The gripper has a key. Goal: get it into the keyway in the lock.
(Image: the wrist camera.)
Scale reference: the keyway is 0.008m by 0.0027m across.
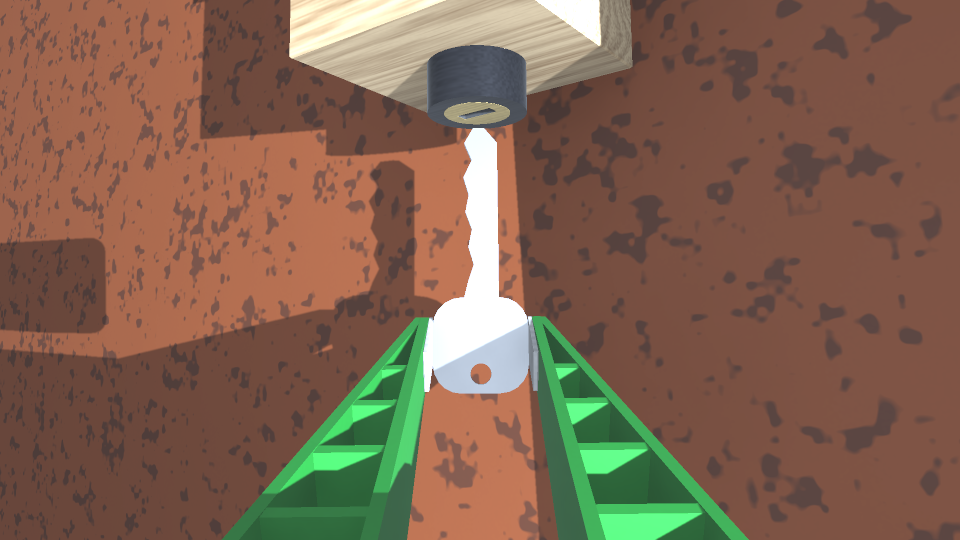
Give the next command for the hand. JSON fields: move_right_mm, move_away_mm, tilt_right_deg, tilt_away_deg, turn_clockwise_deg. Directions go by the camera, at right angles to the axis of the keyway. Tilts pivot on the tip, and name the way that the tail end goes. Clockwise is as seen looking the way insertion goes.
{"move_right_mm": -0.2, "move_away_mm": -0.2, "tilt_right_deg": 0, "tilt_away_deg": 0, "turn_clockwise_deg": -36}
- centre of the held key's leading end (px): (478, 129)
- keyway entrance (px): (477, 113)
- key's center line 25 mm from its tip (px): (479, 253)
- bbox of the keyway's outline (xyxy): [457, 107, 497, 119]
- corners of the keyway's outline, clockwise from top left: (457, 115), (489, 107), (497, 111), (465, 119)
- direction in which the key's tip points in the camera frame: [-0.01, -0.99, 0.12]
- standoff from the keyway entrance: 3.2 mm
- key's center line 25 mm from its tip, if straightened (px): (479, 253)
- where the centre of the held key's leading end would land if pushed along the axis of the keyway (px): (478, 113)
